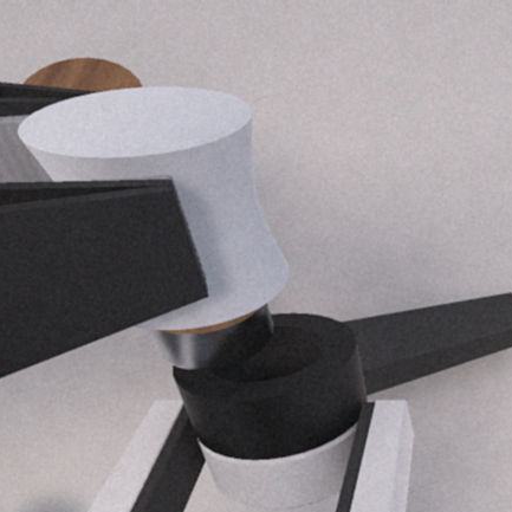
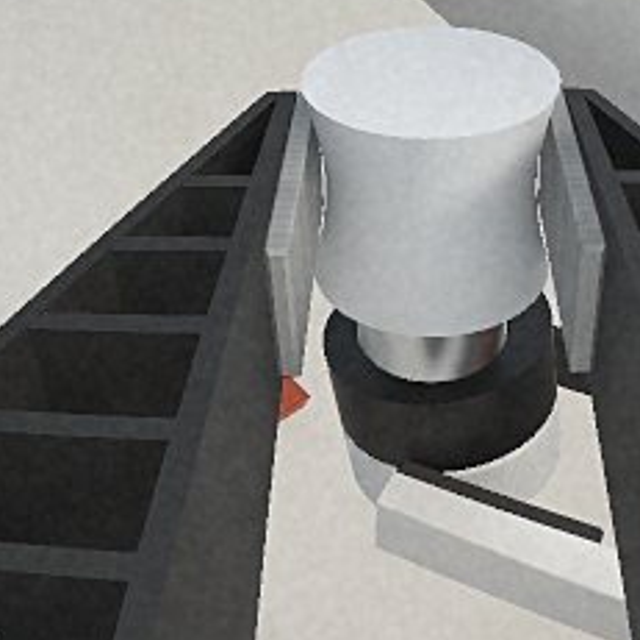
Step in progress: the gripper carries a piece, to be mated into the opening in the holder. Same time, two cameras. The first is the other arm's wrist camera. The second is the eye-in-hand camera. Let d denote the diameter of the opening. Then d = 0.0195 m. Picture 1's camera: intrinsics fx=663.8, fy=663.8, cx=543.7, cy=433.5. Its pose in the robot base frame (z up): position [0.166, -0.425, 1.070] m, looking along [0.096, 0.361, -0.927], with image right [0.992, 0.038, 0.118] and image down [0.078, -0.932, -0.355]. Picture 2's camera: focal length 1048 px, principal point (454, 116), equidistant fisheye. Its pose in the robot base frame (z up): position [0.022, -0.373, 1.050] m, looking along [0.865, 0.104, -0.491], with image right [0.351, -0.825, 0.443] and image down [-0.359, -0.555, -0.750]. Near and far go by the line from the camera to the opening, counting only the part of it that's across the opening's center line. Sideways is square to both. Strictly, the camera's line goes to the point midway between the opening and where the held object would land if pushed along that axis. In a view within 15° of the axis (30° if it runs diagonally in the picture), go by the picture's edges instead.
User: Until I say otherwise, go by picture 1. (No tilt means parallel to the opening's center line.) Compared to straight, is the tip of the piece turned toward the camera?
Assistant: No
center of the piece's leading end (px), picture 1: (217, 338)
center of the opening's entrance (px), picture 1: (267, 352)
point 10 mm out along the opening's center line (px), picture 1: (252, 299)
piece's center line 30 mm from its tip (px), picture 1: (153, 155)
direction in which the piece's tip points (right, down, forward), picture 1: [-0.05, 0.73, 0.68]
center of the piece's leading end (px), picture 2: (431, 335)
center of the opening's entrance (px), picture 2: (436, 325)
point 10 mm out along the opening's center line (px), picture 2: (427, 263)
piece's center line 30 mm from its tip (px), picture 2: (430, 117)
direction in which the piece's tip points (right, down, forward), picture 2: [-0.01, 0.89, 0.46]
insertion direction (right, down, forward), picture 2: [0.11, 0.88, 0.46]
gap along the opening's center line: 4.1 mm
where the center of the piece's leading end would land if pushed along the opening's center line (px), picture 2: (435, 360)
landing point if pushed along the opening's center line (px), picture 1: (224, 359)
